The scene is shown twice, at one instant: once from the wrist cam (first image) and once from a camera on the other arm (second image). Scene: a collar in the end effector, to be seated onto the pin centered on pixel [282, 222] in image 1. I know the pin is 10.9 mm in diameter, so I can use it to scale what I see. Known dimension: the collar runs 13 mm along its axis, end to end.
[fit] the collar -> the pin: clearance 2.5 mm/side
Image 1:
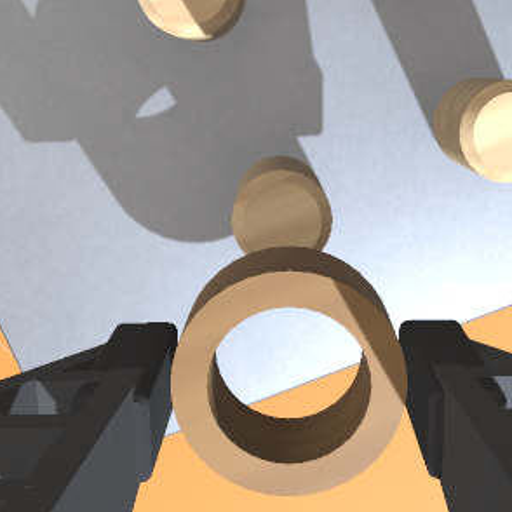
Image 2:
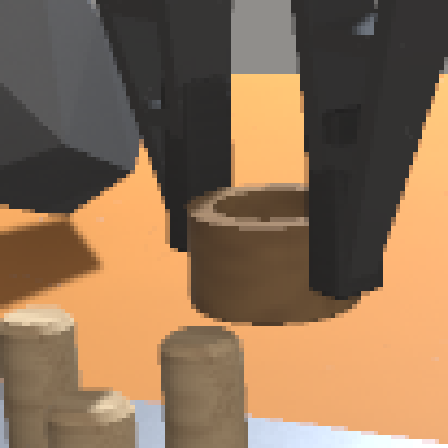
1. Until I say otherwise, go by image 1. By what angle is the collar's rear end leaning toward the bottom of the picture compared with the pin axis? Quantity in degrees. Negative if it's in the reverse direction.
1

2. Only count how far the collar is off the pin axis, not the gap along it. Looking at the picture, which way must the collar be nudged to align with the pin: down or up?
Up

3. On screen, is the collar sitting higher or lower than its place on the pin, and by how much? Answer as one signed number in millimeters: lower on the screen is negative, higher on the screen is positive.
-13.7 mm
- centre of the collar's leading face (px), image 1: x=288, y=349
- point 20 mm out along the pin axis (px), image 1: x=285, y=255
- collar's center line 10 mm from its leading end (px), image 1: x=289, y=377
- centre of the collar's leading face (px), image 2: x=276, y=299
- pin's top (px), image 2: x=199, y=335
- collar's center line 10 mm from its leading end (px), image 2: x=273, y=227
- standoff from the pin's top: 0.0014 m
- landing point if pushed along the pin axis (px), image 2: x=276, y=309
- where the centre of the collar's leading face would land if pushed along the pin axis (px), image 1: x=288, y=346

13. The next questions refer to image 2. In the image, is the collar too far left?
No

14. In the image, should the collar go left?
Yes
